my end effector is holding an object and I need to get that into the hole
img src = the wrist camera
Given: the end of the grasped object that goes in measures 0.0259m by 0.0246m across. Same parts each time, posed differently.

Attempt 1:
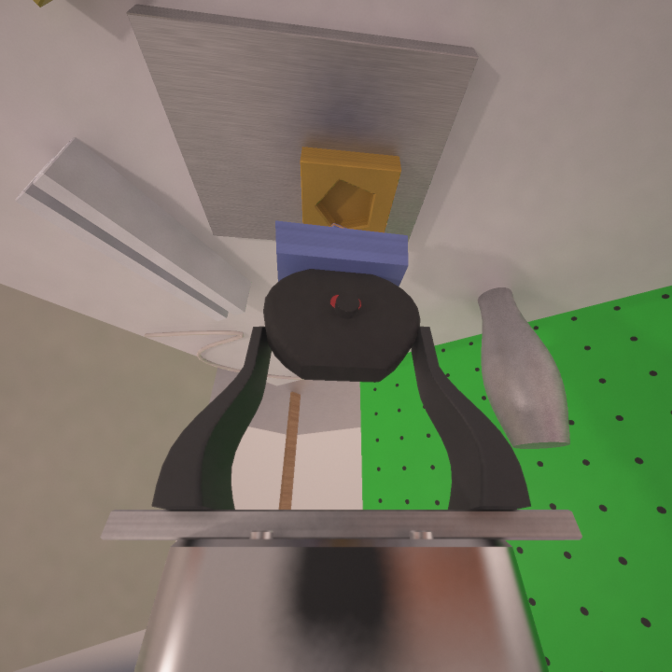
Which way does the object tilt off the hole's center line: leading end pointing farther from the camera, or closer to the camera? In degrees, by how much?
farther, 5°
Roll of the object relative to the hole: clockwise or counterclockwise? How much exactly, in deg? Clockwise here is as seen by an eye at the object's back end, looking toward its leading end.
clockwise, 3°
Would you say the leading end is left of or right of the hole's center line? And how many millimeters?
left, 3.6 mm
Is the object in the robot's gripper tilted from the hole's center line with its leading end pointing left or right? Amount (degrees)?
left, 2°
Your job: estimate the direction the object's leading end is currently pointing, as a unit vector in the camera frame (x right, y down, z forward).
[-0.03, -0.83, 0.55]

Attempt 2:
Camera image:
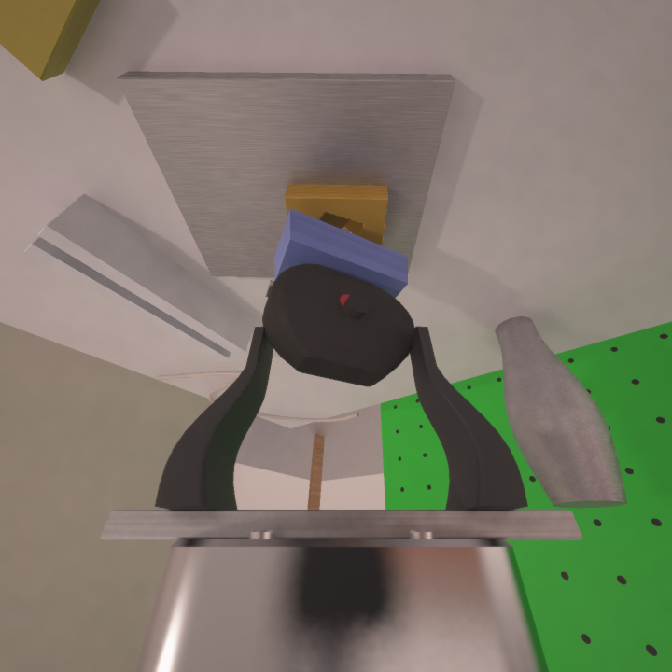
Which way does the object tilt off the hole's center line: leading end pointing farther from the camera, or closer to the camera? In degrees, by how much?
0°
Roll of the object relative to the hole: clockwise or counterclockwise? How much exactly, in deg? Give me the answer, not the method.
clockwise, 25°
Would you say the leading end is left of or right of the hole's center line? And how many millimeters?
right, 2.4 mm
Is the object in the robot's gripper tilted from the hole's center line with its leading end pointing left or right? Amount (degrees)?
left, 2°
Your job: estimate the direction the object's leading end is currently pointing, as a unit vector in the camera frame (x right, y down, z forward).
[0.00, -0.80, 0.60]

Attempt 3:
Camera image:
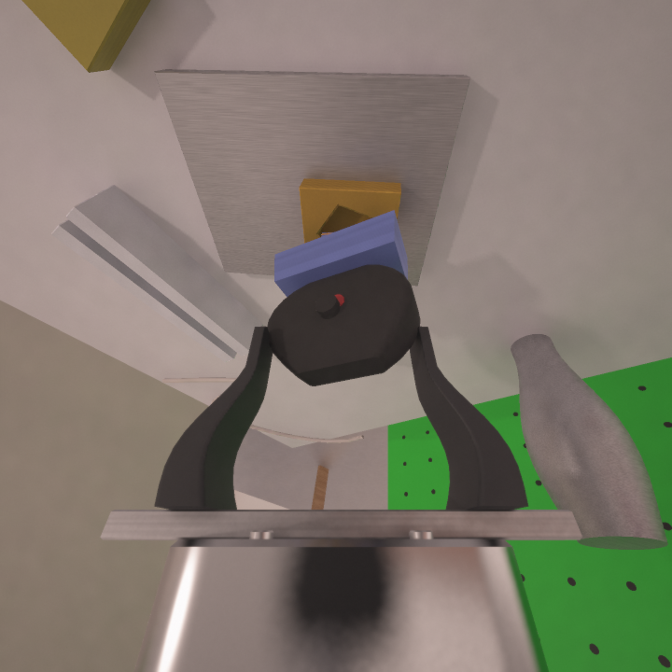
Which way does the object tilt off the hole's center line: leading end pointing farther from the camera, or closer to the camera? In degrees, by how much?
closer, 5°
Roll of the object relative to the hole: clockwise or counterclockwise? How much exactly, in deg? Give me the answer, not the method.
counterclockwise, 22°
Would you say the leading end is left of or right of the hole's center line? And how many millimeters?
left, 2.4 mm
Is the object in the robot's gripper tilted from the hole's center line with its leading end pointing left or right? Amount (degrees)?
left, 7°
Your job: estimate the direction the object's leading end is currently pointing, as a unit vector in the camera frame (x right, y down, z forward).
[0.00, -0.80, 0.60]

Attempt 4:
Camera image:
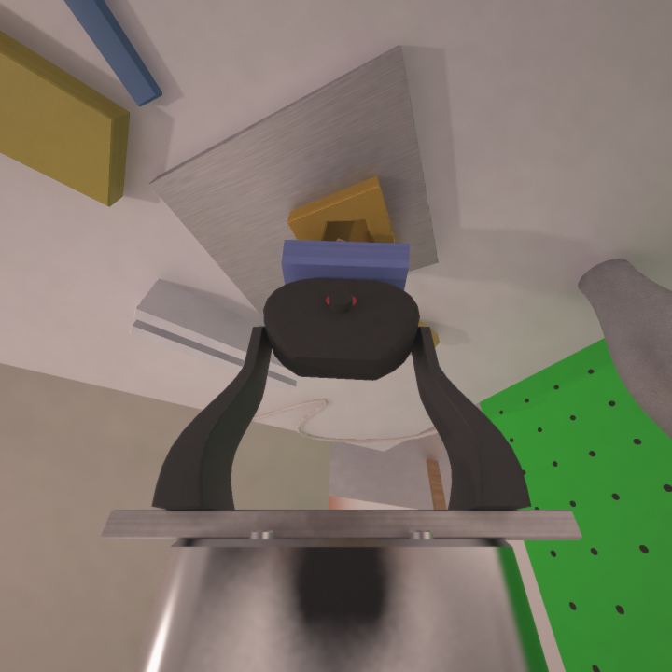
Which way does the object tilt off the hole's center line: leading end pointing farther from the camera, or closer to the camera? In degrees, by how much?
farther, 3°
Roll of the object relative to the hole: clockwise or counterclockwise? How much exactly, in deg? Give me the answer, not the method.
clockwise, 22°
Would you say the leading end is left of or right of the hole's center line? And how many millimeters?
left, 0.2 mm
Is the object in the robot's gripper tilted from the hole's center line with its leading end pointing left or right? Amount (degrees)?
right, 2°
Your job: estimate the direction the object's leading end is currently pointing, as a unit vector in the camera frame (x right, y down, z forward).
[0.06, -0.72, 0.69]

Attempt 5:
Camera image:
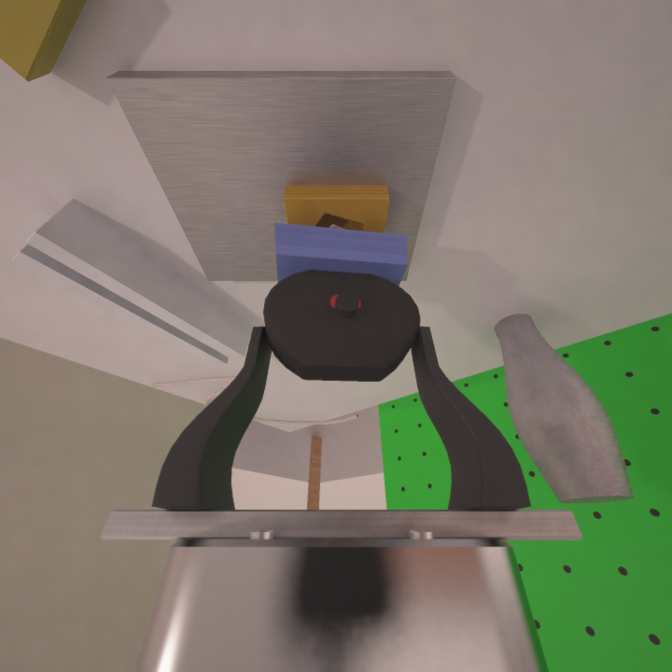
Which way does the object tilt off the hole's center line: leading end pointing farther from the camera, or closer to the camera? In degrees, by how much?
closer, 2°
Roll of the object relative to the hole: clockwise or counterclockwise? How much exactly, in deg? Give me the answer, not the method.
clockwise, 8°
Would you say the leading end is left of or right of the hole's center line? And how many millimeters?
right, 0.6 mm
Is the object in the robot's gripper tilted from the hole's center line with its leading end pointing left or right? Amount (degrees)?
left, 2°
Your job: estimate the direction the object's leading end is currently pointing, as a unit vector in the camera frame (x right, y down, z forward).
[-0.03, -0.83, 0.56]

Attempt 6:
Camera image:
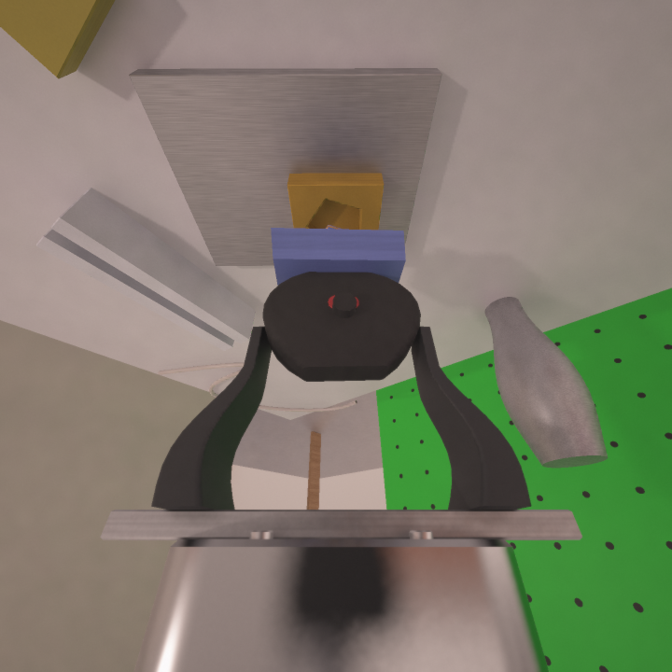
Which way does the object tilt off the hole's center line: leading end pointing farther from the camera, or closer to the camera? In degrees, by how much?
closer, 2°
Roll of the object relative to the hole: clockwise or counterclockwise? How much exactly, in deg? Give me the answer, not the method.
clockwise, 3°
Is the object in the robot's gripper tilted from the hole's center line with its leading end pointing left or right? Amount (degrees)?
left, 2°
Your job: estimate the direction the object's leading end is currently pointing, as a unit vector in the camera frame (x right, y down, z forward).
[-0.05, -0.82, 0.56]

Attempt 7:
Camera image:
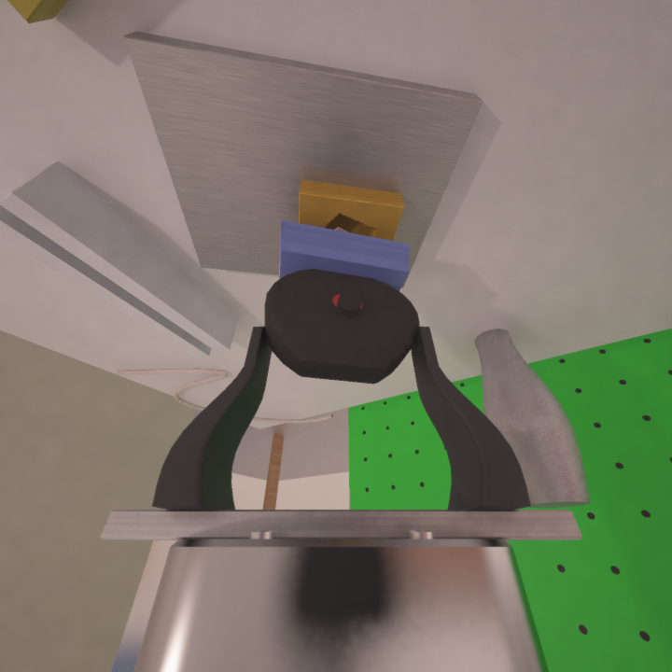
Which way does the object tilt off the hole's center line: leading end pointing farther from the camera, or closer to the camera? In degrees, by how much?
0°
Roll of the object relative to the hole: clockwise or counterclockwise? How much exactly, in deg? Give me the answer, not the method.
clockwise, 4°
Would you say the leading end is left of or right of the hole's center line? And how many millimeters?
left, 2.0 mm
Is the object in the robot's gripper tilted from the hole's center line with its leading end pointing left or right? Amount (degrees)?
0°
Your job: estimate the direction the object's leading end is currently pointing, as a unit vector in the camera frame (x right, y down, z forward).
[0.00, -0.80, 0.60]

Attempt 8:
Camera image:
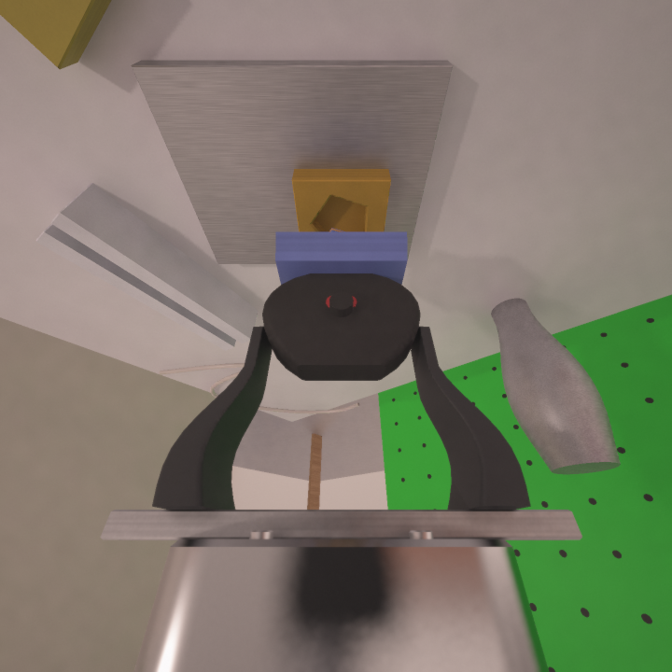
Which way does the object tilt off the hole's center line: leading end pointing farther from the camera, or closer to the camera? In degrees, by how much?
0°
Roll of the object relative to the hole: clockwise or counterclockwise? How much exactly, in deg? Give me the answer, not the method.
0°
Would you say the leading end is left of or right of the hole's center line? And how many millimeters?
0.0 mm
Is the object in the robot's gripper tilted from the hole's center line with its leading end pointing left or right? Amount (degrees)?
0°
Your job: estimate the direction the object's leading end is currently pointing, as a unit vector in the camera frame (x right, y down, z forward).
[0.00, -0.80, 0.60]
